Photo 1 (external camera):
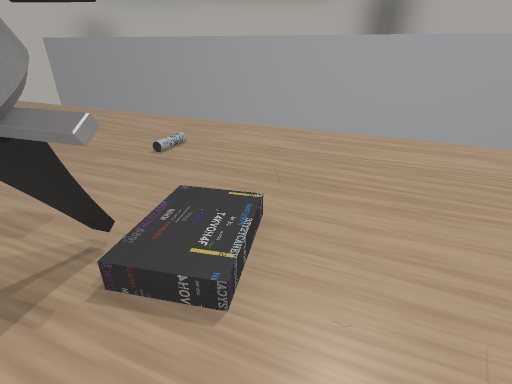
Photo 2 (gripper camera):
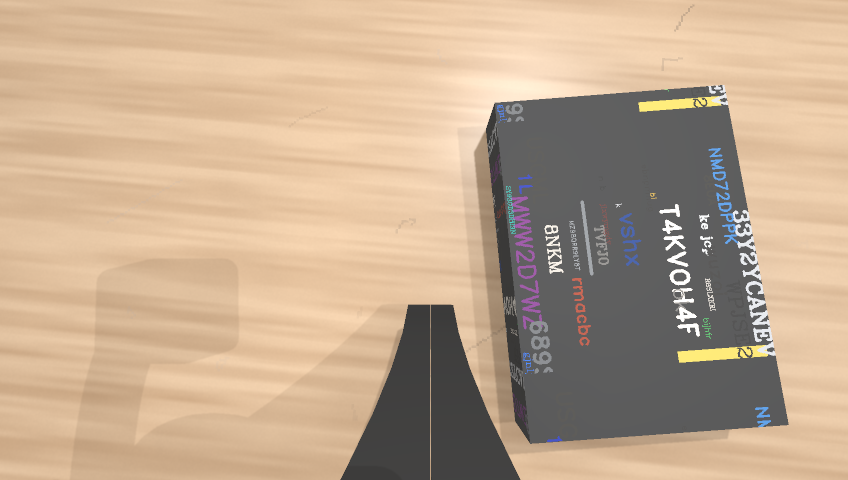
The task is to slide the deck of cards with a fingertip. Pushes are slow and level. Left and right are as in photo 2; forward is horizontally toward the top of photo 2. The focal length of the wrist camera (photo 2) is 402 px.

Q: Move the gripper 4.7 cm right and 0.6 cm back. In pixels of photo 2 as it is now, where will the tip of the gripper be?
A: [604, 337]

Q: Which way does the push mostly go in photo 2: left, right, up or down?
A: right

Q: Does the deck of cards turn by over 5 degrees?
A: Yes

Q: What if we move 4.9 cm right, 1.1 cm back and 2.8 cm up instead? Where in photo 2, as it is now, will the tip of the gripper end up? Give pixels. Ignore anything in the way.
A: [676, 378]

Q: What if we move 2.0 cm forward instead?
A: [430, 241]

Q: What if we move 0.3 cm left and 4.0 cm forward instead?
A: [421, 171]
